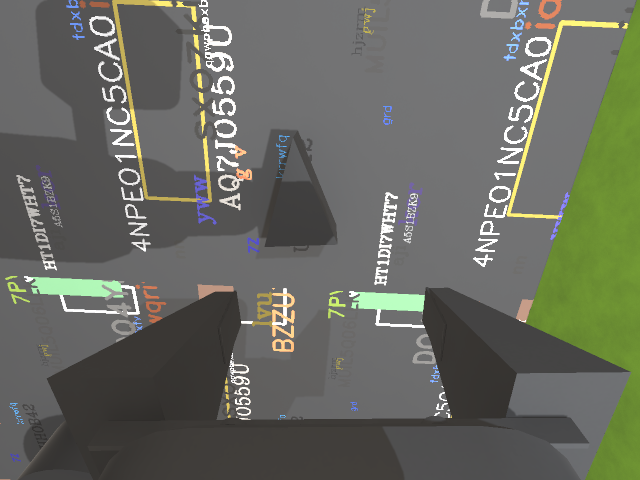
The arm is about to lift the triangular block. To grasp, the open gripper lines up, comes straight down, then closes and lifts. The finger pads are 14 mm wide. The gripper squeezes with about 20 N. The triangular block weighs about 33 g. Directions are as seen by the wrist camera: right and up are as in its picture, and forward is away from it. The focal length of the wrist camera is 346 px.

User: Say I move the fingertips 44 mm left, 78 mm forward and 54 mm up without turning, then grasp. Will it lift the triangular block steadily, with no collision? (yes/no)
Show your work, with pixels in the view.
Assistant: Open fingertips: (194, 185) and (304, 182)
Their height above the table: 13 mm
Way in: a finger hits the triangular block at (301, 178).
Answer: no
